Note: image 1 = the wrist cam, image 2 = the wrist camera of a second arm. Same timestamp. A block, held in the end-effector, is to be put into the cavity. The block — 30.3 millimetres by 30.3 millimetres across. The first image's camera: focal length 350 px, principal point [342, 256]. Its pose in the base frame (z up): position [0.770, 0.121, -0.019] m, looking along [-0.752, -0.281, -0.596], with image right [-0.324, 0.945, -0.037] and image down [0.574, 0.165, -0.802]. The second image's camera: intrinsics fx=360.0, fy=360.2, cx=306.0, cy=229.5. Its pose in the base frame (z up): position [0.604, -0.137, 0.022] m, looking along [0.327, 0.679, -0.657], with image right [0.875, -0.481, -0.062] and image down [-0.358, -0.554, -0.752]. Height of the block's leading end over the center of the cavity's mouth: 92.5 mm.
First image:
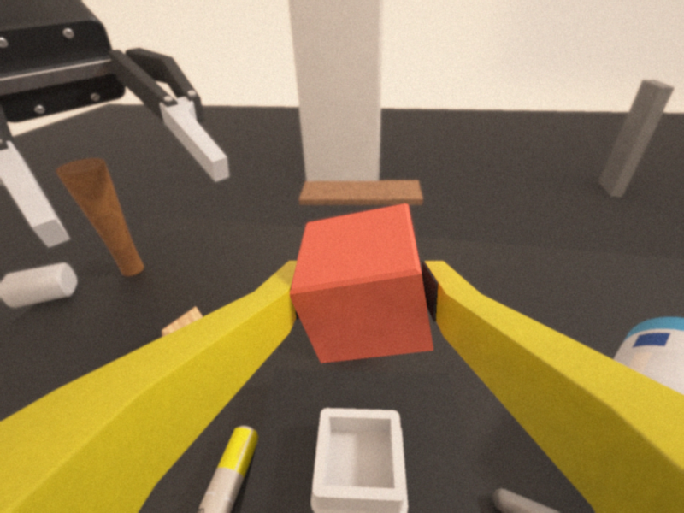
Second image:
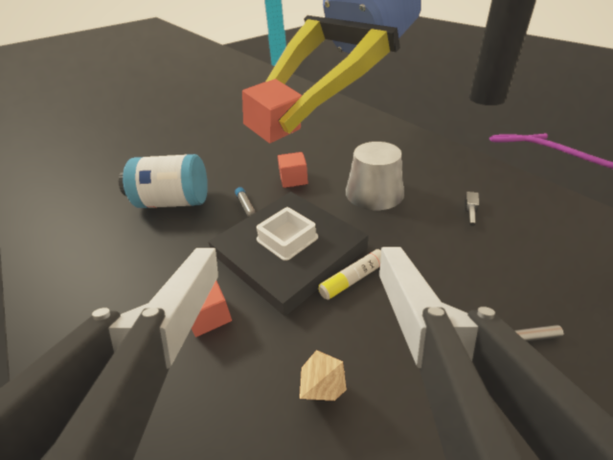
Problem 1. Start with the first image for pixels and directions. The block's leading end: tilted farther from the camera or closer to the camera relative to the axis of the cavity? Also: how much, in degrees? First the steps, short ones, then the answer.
If it were straight, the block would be seen about 44° from end-on
It's seen about 44° from end-on
Its upper end leans 44 - 44 = 0°
So: 0°
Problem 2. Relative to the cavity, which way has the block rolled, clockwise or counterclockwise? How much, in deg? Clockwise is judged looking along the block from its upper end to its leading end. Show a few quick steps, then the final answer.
Across its leading end, its midline runs from [329, 322] to [422, 310]
Matched to the cavity, that would run from [329, 322] to [422, 310]
So it's rolled about 0°
So: 0°
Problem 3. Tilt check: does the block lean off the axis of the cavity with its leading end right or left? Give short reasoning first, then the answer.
Leading end at [374, 316]
20 mm back along its center line: [360, 266]
If it were straight, that would be at [376, 264]
The difference has a component of 16.0 px left
At about 3.75 px/mm, that's 16.0 / 3.75 = 4.3 mm
Its upper end leans asin(4.3 / 20) = 12° that way, so its leading end points right
So: right
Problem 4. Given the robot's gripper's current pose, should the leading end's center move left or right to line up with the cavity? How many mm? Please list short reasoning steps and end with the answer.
Leading end at [374, 316], cavity at [359, 449]
Gap along the axis ≈ 92.5 mm
Pushed straight in, it lands at [371, 457]
Its miss has a component of 11.8 px right
Scale that way ≈ 2.17 px/mm
Offset = 11.8 / 2.17 = 5.4 mm
So: 5.4 mm left
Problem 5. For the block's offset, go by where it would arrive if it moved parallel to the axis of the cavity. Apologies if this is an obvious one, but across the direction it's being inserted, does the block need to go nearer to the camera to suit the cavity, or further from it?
further
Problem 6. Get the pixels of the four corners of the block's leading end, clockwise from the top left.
[333, 291], [417, 278], [429, 349], [325, 361]
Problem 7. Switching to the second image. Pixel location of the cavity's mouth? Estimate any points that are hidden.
[285, 225]
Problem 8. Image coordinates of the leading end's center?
[272, 127]
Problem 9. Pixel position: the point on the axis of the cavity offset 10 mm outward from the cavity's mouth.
[284, 217]
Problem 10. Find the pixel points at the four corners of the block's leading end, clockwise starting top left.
[245, 124], [273, 112], [298, 129], [270, 143]
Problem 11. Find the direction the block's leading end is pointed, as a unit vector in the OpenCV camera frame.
[-0.10, 0.65, 0.76]
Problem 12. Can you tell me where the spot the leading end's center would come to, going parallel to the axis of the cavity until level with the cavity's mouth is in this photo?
[284, 221]
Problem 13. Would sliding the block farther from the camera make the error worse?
Yes
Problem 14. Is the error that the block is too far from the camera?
Yes
